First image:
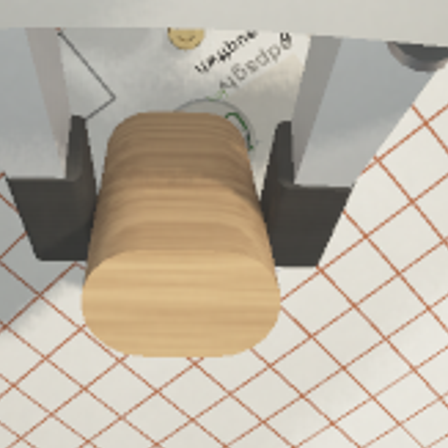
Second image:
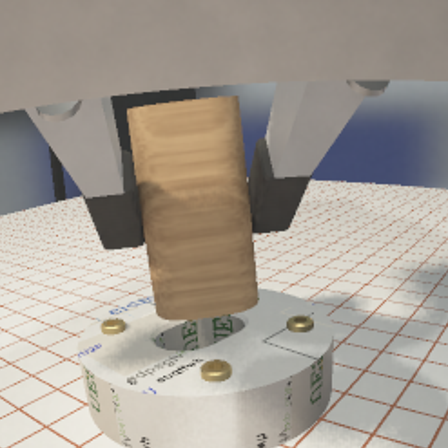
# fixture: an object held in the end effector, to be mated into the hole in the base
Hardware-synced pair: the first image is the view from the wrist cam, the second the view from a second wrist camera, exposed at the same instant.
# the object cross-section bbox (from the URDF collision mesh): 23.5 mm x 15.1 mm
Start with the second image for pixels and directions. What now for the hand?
Tilt the object's back end 2.5 degrees right, pivoting on its tip. Turn it 38.4 degrees counterclockwise, as seen from its back end. Move the object 0.21 cm left and 0.34 cm away from the camera. Then slide it straight in.
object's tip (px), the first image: [176, 153]
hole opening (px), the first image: [187, 157]
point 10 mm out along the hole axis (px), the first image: [186, 180]
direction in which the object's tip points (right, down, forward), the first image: [-0.03, -0.57, 0.82]
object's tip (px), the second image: [207, 305]
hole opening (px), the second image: [200, 328]
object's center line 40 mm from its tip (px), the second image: [185, 127]
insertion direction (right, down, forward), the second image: [0.07, 0.95, 0.31]
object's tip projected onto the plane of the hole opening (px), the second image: [209, 333]
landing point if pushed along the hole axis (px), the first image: [177, 138]
